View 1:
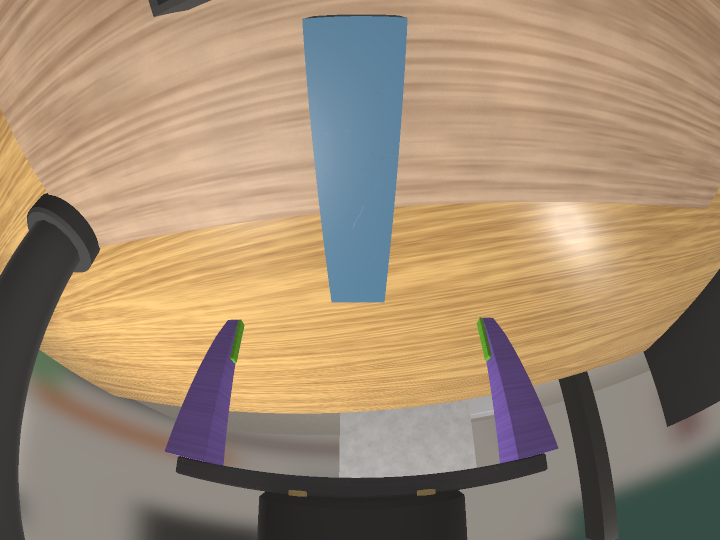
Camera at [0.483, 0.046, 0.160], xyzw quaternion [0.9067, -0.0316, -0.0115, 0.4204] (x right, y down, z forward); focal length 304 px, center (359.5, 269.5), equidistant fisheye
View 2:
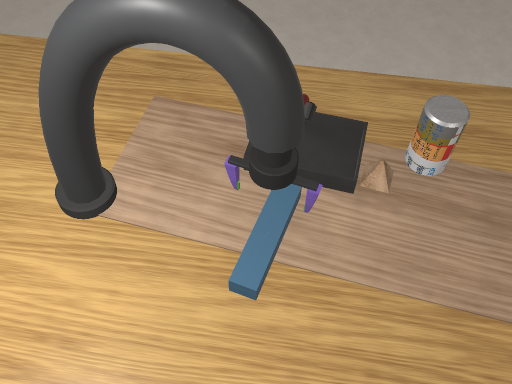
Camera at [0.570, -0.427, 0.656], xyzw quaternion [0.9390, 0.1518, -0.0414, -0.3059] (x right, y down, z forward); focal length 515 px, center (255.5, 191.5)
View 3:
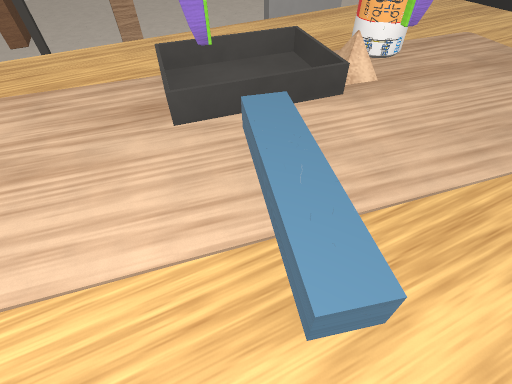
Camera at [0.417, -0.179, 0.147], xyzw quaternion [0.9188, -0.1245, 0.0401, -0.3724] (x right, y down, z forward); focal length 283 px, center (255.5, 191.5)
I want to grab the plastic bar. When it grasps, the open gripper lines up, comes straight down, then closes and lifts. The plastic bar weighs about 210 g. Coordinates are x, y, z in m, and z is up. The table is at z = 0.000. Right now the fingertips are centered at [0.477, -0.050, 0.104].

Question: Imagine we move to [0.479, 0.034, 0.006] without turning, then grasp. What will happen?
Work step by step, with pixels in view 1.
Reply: Open fingertips: [256, 38] and [447, 35]
Their height above the table: 0.006 m
Way in: clear.
The fingers overlap it by 0.024 m from their tips.
Width at the pads: 0.039 m
Once gripped, the pads press on it head-on.
Weight: about 210 g
Center of mass: [356, 186], 0.086 m horizontally from the middle of where it's gripped
The pads can hold that.
Answer: It's held firmly, and lifts cleanly.
